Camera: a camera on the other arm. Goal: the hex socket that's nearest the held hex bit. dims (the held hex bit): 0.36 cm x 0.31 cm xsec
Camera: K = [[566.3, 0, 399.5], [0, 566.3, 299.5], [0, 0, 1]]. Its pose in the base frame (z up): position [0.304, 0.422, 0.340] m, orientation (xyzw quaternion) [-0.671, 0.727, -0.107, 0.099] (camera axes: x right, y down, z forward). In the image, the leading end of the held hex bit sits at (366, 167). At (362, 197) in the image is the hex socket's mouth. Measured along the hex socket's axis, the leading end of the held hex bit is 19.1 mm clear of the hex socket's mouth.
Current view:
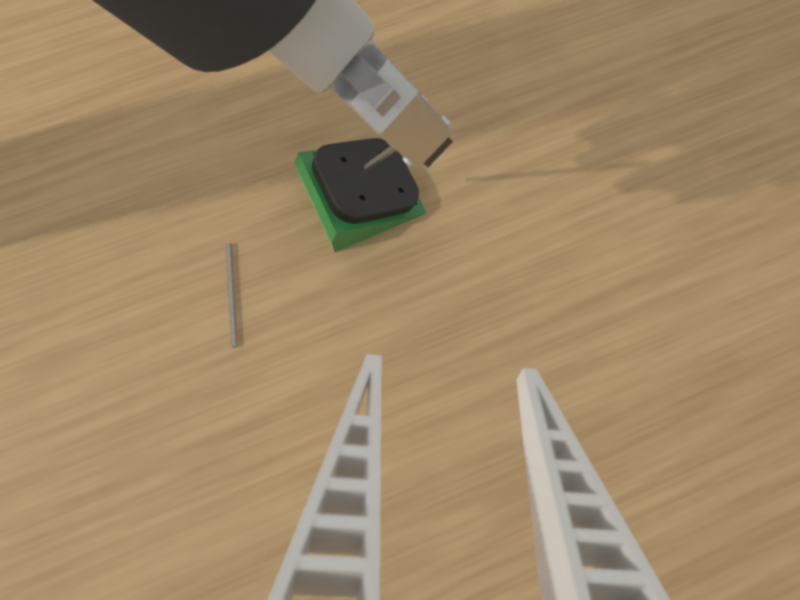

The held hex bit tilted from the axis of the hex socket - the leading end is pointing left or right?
left
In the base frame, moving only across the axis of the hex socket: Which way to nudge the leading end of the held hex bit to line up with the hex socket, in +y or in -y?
-y
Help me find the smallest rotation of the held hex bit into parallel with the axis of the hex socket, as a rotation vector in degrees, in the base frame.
[-7, 16, 8]
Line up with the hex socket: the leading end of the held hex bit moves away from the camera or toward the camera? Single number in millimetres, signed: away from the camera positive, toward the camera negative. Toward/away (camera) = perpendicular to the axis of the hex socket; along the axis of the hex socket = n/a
-3.8
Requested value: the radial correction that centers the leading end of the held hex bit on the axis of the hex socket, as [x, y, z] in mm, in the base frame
[-5.9, -3.3, -0.4]
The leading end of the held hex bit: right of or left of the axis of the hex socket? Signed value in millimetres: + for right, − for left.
-5.7
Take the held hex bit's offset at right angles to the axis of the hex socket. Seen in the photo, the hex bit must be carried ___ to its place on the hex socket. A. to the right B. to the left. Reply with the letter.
A
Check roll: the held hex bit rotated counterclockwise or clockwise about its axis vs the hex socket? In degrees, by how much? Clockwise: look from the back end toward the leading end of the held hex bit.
Unclear from this view: probably between 32° clockwise and 16° counterclockwise. I'd look again from closer, or from another side.
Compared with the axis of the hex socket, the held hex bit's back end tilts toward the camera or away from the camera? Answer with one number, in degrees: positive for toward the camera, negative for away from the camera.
+13
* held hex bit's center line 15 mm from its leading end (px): (379, 158)
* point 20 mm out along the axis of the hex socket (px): (374, 176)
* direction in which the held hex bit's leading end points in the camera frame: [-0.49, 0.12, 0.86]
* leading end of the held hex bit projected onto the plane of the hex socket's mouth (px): (356, 188)
